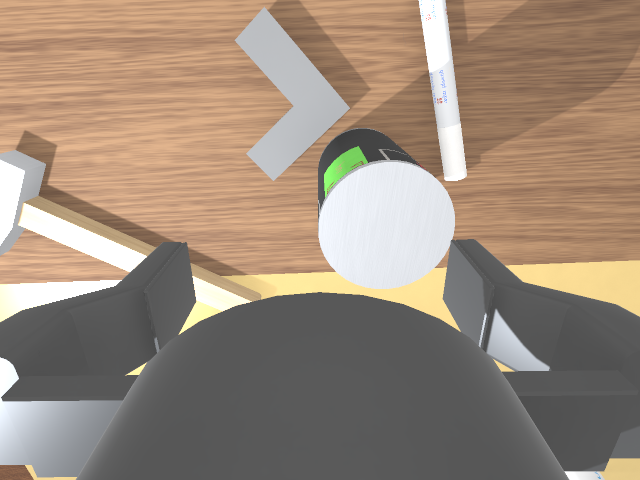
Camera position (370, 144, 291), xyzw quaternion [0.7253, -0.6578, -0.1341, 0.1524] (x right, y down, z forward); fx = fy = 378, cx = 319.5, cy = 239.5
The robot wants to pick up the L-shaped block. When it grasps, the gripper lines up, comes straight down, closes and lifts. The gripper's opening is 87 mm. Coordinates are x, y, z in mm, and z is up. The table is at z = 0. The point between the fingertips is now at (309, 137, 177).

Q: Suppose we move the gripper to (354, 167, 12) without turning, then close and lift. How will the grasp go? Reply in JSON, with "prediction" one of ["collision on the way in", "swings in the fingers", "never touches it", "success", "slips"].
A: {"prediction": "collision on the way in"}

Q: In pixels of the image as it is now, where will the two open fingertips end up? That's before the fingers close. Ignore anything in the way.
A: (219, 98) and (345, 97)

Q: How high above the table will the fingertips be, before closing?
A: 12 mm
